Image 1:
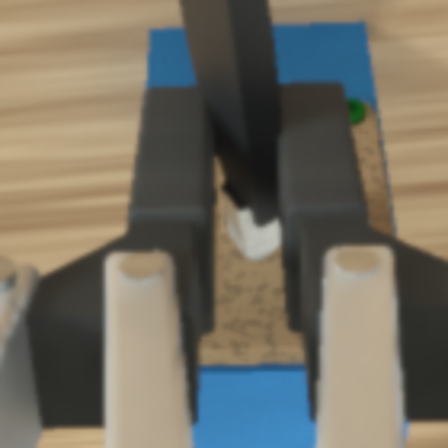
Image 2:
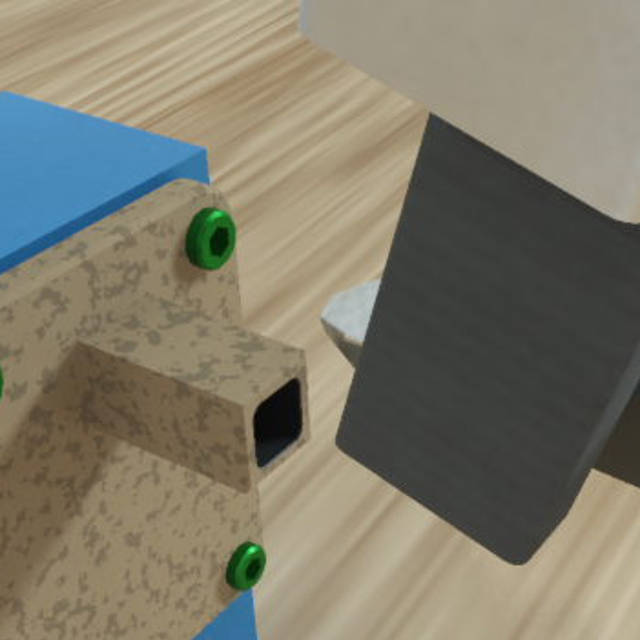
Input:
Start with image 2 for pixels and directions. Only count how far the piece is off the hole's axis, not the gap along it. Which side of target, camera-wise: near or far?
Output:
Near.

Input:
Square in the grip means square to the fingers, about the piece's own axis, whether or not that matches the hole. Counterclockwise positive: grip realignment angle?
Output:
-26°

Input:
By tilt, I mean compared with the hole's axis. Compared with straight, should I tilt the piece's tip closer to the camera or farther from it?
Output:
Farther from the camera.

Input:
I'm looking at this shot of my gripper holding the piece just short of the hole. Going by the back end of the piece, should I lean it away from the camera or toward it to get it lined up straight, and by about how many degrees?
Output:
Toward the camera, 5°

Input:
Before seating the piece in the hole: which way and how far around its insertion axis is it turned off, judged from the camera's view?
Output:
counterclockwise 26°

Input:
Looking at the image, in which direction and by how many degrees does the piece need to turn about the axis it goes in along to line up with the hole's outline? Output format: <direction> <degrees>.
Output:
clockwise 26

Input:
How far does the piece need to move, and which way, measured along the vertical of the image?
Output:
11 mm toward the bottom

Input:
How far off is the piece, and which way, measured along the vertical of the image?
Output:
11 mm toward the top

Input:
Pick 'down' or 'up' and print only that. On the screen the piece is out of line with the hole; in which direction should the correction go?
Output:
down
